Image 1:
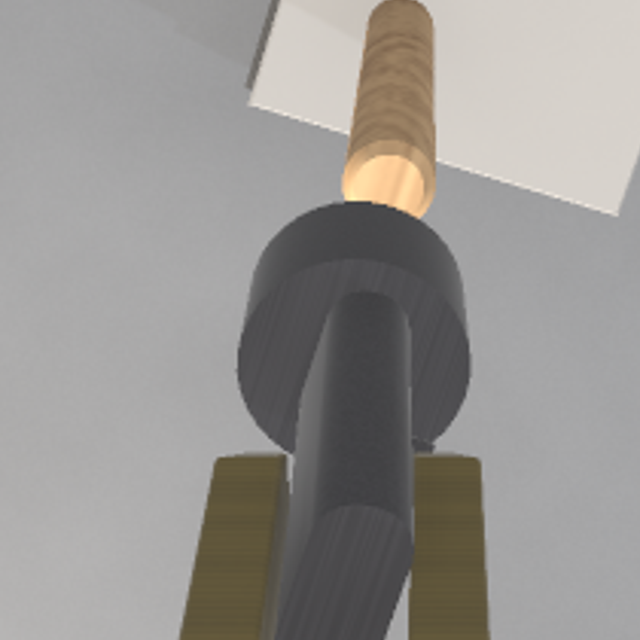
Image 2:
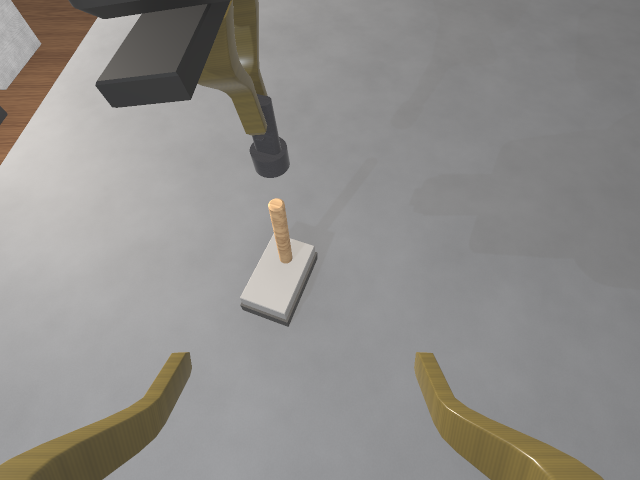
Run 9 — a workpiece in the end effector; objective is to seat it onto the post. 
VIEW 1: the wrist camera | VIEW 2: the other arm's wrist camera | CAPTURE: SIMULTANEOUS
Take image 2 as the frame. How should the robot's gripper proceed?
Tilt the workpiece's rear end 2.8 degrees right, pivoting on its leading end. Shift the workpiece 1.5 mm left and 1.5 mm to the near side. Then push it straight on.
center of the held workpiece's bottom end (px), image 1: (357,298)
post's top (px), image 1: (388,188)
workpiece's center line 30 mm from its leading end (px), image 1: (346,531)
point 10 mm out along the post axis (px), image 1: (386,227)
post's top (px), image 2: (276,203)
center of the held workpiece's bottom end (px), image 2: (272,164)
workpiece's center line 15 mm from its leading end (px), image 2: (266,141)
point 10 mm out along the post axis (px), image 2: (273,191)
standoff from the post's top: 27.9 mm
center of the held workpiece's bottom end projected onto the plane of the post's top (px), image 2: (278,201)
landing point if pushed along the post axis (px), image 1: (370,177)
